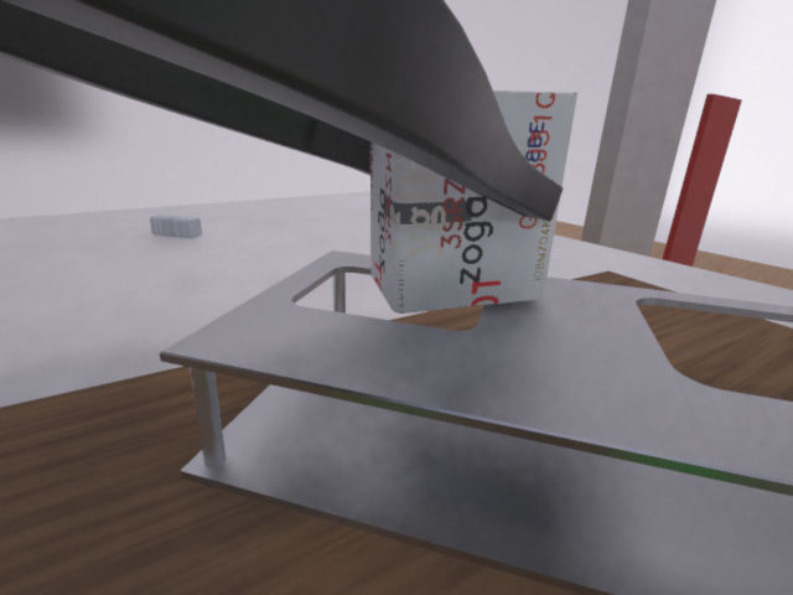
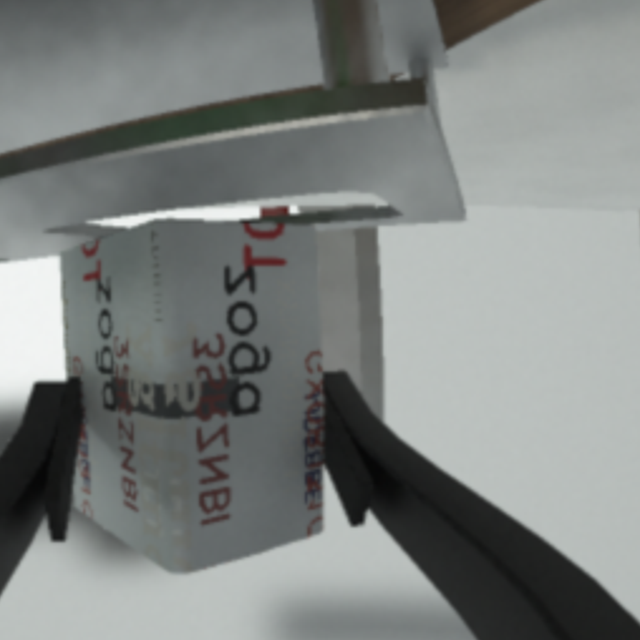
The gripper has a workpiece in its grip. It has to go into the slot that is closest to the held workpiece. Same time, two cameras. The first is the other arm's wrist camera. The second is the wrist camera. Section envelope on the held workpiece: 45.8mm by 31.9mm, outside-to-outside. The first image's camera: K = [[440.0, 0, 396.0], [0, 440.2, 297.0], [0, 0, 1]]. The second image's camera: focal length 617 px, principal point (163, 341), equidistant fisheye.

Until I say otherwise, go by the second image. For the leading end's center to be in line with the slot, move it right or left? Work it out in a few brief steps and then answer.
Leading end at (175, 239), slot at (230, 220)
Gap along the axis ≈ 1.3 mm
Pushed straight in, it lands at (175, 232)
Its miss has a component of 55.6 px left
Scale that way ≈ 5.74 px/mm
Offset = 55.6 / 5.74 = 9.7 mm
=> right
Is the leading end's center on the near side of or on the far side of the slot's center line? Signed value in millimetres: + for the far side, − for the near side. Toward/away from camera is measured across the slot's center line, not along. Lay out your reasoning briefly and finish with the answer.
The second image: leading end at (175, 239), slot at (230, 220)
The first image: leading end at (452, 285), slot at (395, 293)
Let g be the gap along the axis, d the offset away from the second image's camera, and s the offset to the right in the second image
s ≈ -9.7 mm
In the second image it looks 2.9 mm out along the axis: 0.99 g + 0.1 d + 0.01 s = 2.9
In the first image it looks 17.7 mm across the axis (right is positive): 0.67 d - 0.75 s = 17.7
Solving: g = 1.5 mm, d = 15.6 mm
=> 15.6
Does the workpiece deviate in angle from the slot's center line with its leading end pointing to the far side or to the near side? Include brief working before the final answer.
If it were straight, the workpiece would be seen about 85° from end-on
It's seen about 83° from end-on
Its tail end leans 85 - 83 = 2° to the near side, so its leading end points to the far side
=> far side
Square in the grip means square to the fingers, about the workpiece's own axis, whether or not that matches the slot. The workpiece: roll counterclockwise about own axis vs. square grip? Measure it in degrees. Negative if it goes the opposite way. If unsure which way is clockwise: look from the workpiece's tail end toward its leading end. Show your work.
Across its leading end, its midline runs from (96, 238) to (244, 241)
Square in the fingers, that would run from (90, 243) to (259, 236)
So it's rolled about 27° clockwise
=> -27
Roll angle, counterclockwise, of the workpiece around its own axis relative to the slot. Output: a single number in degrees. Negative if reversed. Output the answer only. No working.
32
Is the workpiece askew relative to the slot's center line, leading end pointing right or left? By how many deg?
right, 1 degree
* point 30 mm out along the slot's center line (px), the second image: (240, 403)
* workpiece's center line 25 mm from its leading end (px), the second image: (182, 372)
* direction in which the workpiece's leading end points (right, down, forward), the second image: [-0.05, -1.00, -0.04]
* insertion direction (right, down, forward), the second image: [-0.06, -0.99, -0.08]
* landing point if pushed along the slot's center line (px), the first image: (452, 289)
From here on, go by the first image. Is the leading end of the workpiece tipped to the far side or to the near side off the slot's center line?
far side
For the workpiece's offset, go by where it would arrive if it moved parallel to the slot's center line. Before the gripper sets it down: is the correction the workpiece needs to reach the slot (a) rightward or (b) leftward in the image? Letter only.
b
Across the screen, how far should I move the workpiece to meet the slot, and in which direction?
17.3 mm to the left
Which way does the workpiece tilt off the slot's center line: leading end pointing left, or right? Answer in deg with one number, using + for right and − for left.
1
